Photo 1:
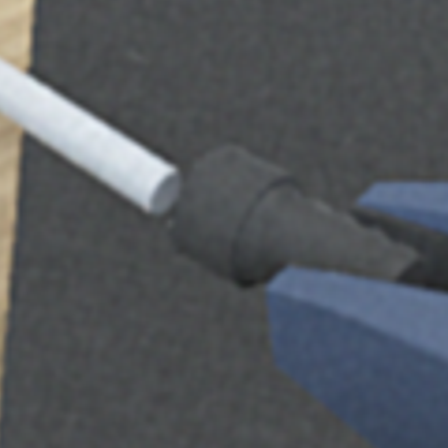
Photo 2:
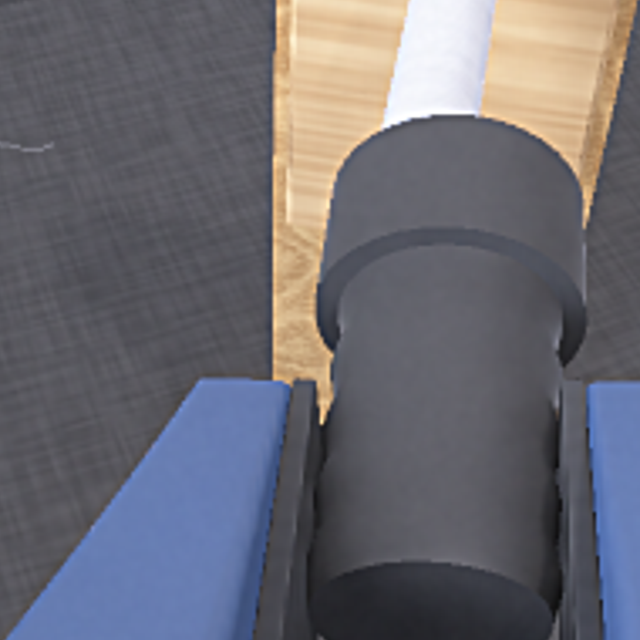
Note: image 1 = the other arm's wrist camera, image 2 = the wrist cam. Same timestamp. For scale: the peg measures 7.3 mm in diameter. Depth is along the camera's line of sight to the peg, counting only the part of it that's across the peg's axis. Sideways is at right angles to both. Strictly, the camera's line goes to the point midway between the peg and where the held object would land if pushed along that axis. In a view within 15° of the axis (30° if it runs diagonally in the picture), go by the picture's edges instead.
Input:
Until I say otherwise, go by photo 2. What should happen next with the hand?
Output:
Tilt the held attachment's tail end 3 degrees left and 2 degrees farther from the camera, pivoting on its leading end. Move the held attachment 3.0 mm left and 0.7 mm farther from the camera. Then push it straight on.
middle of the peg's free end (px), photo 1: (165,192)
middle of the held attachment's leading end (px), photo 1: (206,199)
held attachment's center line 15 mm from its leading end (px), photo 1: (288,243)
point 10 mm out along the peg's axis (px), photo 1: (215,225)
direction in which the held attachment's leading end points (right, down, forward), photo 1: [-0.73, -0.33, 0.59]
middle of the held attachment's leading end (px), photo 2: (457,205)
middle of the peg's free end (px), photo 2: (425,152)
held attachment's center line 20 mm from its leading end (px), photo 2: (443,427)
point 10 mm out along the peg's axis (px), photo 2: (407,250)
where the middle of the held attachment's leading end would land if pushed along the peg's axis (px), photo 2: (465,152)
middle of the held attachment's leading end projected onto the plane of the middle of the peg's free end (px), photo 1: (179,182)

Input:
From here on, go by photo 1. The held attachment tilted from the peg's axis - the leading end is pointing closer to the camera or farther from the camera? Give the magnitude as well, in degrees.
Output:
1 degree closer

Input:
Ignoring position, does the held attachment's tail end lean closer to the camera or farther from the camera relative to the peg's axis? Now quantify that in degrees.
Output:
1 degree farther

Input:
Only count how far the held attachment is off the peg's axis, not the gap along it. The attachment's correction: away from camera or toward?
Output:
Toward the camera.

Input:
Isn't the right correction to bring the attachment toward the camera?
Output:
Yes
